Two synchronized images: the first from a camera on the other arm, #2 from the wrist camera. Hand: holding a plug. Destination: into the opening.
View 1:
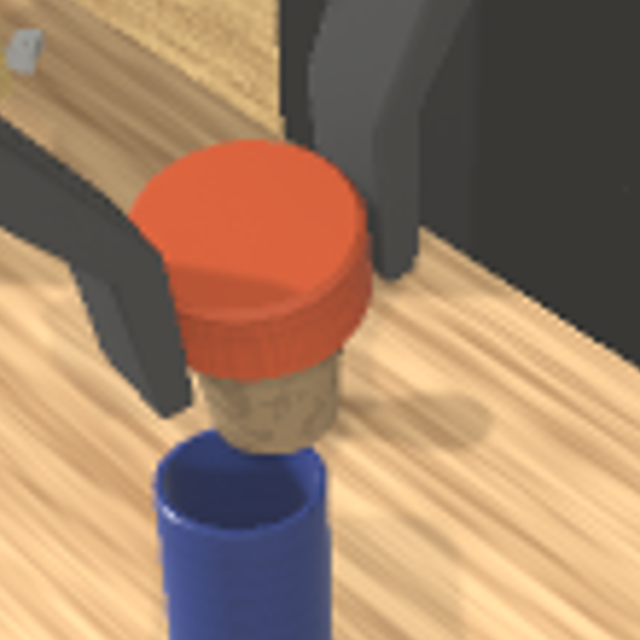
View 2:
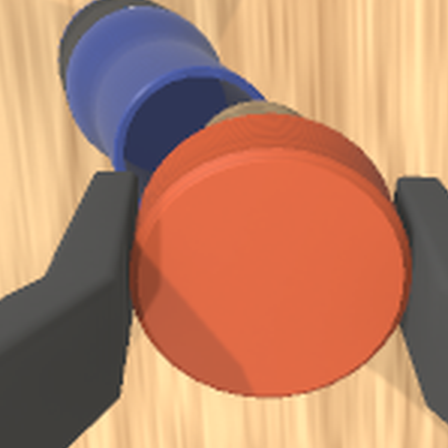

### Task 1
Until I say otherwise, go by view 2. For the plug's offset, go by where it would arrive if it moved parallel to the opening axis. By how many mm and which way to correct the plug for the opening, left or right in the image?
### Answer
6.3 mm left

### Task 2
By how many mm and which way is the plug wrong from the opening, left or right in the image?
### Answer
6.3 mm right

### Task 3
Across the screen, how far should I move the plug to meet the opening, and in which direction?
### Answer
6.3 mm to the left

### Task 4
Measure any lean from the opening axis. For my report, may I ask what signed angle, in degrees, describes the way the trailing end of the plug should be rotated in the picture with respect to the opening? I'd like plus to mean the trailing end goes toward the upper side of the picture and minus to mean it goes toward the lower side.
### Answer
+9°

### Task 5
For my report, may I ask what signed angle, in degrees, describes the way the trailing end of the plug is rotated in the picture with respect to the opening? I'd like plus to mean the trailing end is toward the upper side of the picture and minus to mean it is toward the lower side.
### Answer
-9°

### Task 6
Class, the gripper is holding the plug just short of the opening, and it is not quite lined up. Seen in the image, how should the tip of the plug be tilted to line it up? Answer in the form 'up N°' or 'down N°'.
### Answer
down 9°

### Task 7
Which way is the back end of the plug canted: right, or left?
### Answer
It's canted left.

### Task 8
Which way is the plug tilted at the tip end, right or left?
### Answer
Right
